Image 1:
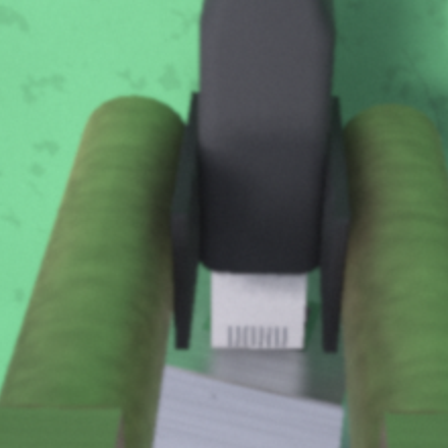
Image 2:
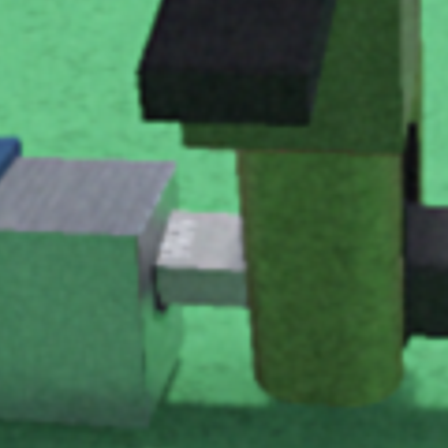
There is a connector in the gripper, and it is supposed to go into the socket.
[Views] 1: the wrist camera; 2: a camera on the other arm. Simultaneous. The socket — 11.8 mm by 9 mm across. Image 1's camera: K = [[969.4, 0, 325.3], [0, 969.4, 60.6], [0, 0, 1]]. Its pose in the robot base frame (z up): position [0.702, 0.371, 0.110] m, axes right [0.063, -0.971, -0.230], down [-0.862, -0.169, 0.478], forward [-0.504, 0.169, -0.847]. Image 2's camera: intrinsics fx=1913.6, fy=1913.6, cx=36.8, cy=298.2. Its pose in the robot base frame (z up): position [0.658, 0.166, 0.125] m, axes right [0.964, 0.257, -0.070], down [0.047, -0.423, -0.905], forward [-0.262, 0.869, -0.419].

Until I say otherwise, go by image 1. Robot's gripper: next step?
Turn the connector 15° clockwise, as seen from its rear end. Shift the connector 0.7 mm right and 2.8 mm away from the camera. Then slide it straight in.
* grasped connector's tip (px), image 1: (257, 330)
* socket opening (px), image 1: (263, 316)
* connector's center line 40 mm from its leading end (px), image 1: (266, 65)
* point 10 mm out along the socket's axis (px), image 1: (265, 259)
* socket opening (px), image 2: (163, 276)
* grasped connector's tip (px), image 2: (164, 256)
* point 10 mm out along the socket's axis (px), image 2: (237, 279)
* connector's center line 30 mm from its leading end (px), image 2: (391, 269)
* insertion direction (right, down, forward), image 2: [-0.96, -0.05, 0.26]
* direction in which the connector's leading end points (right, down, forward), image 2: [-0.97, -0.06, 0.25]
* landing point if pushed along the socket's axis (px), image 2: (162, 256)
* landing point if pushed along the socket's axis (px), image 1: (257, 331)
